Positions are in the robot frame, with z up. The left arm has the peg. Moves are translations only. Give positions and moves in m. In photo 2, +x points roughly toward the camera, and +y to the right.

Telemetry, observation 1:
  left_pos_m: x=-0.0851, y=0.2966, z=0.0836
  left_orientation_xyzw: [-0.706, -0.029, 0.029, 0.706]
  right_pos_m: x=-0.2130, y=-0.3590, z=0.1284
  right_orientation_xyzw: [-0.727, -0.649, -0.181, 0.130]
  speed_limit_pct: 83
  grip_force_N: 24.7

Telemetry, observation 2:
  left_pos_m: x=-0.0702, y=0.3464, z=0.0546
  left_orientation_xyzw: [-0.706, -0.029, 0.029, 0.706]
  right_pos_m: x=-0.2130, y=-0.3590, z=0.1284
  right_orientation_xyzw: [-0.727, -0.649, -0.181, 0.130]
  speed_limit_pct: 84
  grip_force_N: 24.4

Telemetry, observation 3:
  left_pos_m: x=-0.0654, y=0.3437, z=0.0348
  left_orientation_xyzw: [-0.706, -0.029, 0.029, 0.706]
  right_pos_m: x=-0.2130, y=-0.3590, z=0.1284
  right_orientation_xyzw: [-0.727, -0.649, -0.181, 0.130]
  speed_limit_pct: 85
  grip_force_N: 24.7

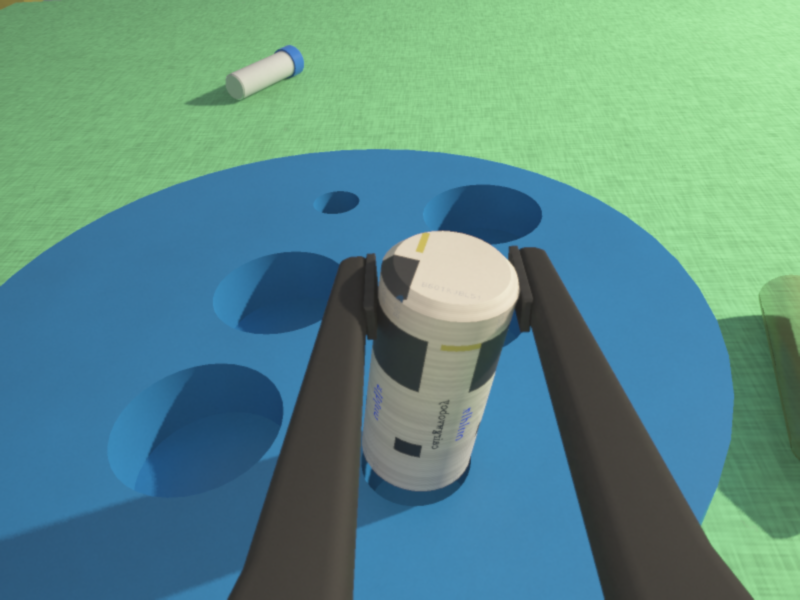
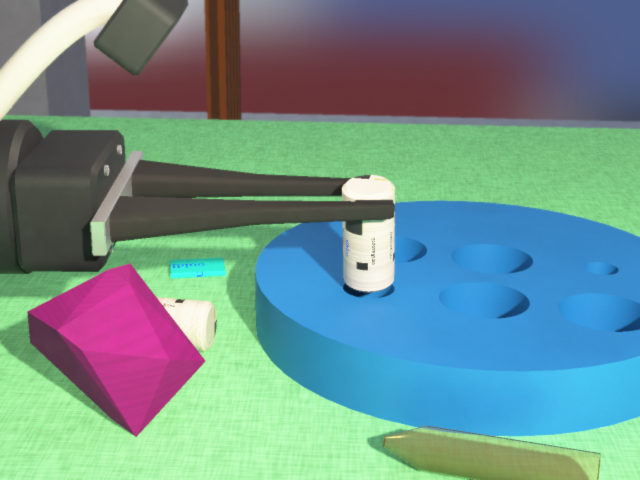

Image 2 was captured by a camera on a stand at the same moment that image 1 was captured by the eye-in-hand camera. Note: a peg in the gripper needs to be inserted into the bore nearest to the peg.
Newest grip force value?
24.7 N
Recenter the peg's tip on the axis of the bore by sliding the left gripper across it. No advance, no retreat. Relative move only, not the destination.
x=0.0000, y=0.0000, z=0.0000
